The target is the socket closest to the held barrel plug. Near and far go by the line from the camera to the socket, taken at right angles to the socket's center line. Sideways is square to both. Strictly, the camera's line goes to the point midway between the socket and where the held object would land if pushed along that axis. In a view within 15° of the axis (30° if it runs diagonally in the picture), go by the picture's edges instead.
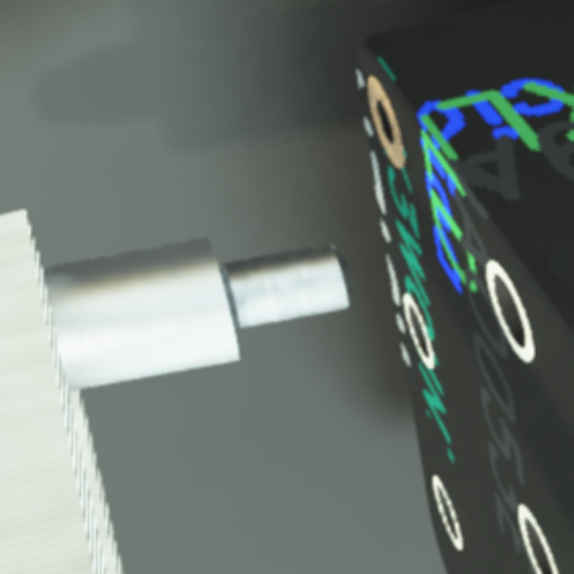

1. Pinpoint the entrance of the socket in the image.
[509, 310]

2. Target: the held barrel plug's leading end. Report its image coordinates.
[346, 273]

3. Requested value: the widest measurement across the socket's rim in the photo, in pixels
81

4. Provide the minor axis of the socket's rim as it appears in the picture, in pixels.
19

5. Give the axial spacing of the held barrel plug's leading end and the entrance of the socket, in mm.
10.6

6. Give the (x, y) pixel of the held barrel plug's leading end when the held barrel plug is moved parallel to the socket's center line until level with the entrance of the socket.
[467, 247]

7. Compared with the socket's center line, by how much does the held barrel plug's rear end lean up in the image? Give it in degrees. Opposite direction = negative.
2

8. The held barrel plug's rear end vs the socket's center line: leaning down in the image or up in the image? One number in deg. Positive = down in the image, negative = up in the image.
-2

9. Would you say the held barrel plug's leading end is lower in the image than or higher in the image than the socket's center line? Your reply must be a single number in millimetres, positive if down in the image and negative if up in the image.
-5.4

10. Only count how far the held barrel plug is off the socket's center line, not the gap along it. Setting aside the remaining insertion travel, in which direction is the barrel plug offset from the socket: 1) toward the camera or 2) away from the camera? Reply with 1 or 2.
2

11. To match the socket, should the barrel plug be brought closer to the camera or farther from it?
Closer
